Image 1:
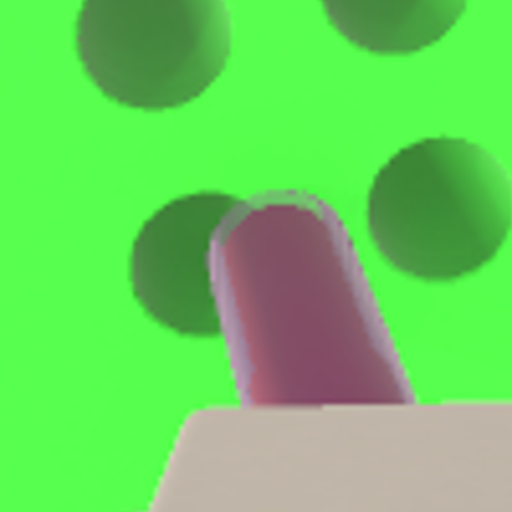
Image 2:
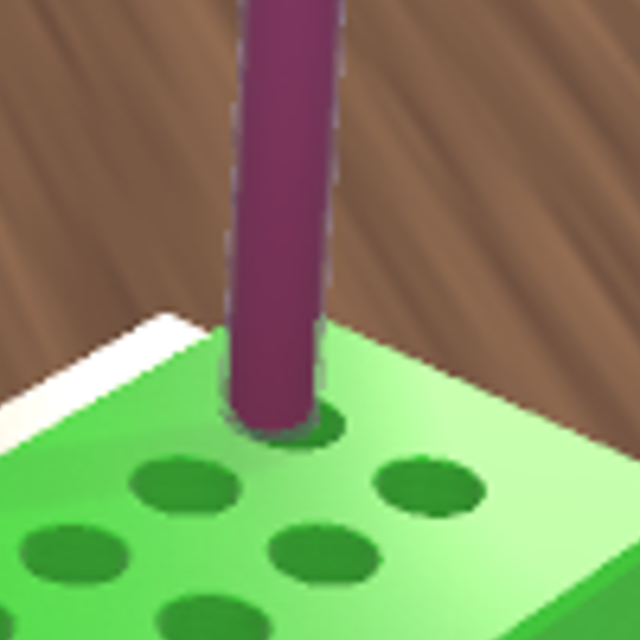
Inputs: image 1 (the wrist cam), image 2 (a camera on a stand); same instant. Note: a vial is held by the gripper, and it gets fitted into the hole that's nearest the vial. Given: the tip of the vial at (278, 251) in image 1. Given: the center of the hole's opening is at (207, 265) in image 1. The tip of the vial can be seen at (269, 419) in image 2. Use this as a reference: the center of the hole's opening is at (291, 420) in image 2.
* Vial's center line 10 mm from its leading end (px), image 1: (300, 320)
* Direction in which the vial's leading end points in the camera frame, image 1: [-0.15, -0.26, 0.96]
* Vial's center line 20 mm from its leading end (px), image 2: (281, 199)
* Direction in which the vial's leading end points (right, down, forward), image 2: [0.00, 0.90, 0.43]
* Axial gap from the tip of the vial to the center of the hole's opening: 2.1 mm
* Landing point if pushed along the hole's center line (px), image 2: (267, 442)
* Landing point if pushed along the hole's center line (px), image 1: (273, 239)

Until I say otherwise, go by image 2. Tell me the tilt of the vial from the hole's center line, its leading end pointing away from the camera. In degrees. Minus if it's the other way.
-1

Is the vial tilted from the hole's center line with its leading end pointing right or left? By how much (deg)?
1° right

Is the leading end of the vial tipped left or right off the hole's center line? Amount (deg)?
1° right

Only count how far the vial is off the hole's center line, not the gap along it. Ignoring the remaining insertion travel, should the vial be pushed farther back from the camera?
Yes.

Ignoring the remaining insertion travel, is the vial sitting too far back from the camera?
No.

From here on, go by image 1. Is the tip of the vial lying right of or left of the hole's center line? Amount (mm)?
4.0 mm right
